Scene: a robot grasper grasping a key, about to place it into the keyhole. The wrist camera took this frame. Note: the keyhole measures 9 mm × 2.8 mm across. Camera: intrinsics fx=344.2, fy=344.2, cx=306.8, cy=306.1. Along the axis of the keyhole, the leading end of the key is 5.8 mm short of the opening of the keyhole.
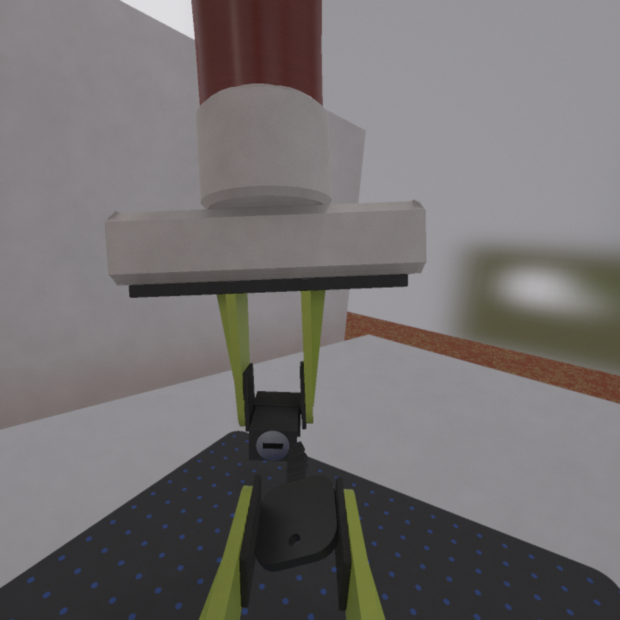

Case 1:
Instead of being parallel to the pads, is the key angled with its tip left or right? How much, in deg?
Left, 1 degree
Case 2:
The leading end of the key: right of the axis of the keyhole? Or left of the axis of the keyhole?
Right
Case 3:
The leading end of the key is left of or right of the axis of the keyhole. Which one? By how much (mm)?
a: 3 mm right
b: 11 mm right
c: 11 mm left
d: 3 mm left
b
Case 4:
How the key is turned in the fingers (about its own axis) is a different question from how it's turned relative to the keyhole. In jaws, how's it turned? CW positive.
-22°
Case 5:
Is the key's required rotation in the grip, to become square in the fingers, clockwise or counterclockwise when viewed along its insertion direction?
Clockwise
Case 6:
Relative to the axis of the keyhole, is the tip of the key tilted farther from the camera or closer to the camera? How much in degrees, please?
Closer, 9 degrees
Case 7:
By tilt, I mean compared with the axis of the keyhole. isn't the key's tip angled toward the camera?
yes
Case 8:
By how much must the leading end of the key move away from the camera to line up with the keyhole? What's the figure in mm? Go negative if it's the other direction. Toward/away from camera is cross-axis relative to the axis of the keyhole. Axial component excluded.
6
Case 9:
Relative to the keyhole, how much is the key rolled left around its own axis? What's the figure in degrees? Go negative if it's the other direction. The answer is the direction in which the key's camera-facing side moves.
22
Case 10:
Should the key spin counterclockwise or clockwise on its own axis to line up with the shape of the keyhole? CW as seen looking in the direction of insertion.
Clockwise
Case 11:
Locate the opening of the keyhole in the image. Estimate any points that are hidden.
(272, 445)
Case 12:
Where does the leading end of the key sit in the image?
(299, 444)
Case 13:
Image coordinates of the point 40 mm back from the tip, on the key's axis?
(296, 536)
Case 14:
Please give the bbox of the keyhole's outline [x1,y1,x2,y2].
[262, 442, 283, 449]
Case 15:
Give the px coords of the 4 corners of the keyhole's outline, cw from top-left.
(262, 442), (283, 443), (283, 449), (262, 448)
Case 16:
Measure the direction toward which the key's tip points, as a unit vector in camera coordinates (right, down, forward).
[0.00, -0.35, 0.94]
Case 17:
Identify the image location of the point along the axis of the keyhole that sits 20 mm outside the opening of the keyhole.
(267, 476)
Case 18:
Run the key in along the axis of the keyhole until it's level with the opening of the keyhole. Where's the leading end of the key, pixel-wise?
(299, 436)
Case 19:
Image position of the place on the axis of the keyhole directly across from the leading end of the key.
(271, 454)
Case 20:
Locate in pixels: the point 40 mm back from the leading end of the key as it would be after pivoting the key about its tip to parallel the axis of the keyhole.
(296, 520)
